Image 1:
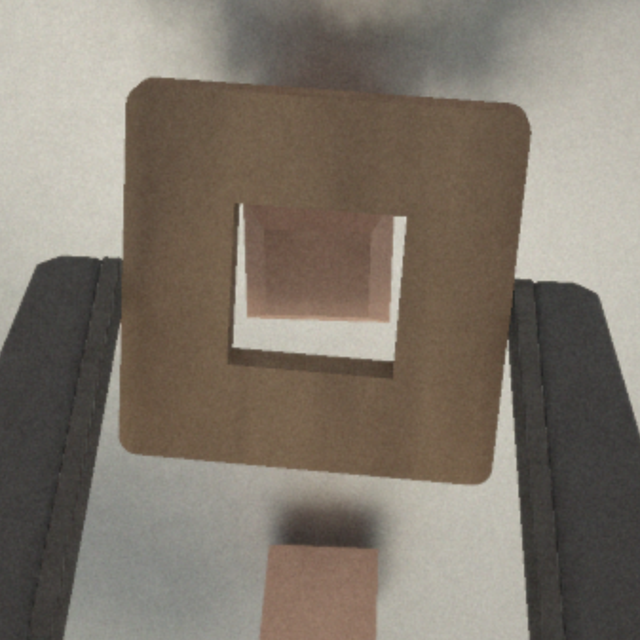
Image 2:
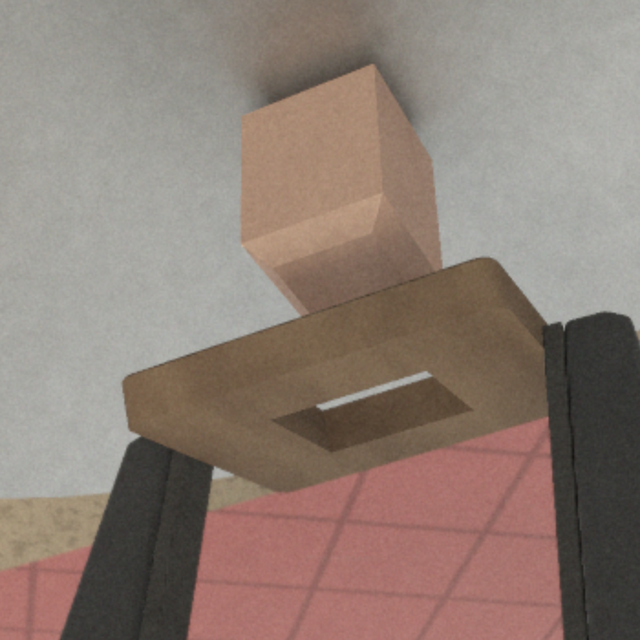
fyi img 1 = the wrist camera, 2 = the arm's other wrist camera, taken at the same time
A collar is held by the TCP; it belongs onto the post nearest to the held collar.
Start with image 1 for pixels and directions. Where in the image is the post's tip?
[317, 274]

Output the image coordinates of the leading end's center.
[318, 277]

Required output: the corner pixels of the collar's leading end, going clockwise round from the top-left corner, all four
[136, 74], [529, 103], [488, 466], [127, 433]

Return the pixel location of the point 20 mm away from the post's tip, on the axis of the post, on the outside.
[304, 422]

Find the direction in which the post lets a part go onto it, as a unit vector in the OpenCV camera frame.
[0.07, -0.60, 0.79]

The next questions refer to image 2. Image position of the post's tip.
[345, 282]

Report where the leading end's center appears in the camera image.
[365, 369]

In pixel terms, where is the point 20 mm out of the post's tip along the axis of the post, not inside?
[354, 478]

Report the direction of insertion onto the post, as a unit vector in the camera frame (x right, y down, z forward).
[-0.03, -0.83, 0.56]

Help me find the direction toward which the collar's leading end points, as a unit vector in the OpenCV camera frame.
[-0.19, -0.93, 0.30]

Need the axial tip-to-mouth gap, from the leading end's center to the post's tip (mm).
6.5

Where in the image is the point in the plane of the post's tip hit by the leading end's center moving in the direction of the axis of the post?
[362, 311]

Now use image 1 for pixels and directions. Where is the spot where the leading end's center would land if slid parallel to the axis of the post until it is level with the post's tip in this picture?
[321, 234]

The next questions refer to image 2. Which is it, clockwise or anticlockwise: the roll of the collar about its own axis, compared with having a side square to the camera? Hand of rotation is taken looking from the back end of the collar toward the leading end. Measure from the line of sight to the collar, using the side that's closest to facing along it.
Anticlockwise

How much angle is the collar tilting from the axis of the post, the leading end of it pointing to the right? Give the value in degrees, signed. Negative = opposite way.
-8

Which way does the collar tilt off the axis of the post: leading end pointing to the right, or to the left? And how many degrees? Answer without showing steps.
8 degrees left

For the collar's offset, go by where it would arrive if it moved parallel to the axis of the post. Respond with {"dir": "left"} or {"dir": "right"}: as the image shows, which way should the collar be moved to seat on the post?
{"dir": "left"}

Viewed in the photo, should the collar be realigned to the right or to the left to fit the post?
Left

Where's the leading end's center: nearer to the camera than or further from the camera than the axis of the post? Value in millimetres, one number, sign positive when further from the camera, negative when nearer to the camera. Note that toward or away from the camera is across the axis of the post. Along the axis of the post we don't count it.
4.1

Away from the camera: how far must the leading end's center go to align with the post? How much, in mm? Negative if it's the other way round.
-4.1

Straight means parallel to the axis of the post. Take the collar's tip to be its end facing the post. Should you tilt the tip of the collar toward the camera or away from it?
away

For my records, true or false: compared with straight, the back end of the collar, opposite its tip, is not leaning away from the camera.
False

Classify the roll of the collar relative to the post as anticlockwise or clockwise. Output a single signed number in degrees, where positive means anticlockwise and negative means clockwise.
-2
